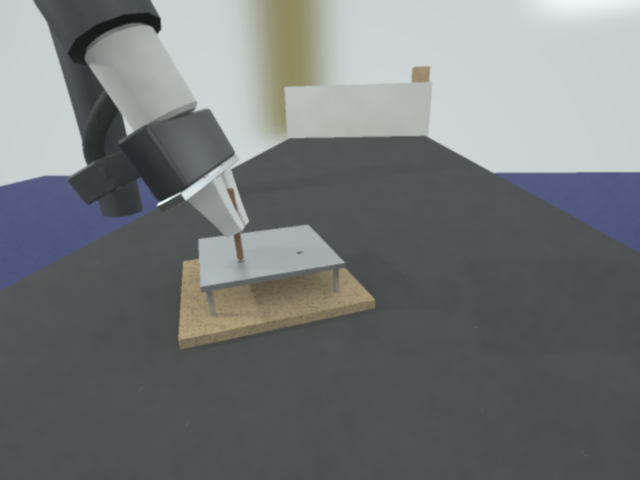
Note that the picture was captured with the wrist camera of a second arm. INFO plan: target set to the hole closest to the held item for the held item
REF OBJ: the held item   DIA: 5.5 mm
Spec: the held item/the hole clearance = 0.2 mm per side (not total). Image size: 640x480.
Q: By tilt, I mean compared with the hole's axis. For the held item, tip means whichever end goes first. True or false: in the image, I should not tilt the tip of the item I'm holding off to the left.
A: False
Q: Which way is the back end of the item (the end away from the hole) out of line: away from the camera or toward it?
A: Toward it
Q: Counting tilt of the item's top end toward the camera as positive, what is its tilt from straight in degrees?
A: 4°
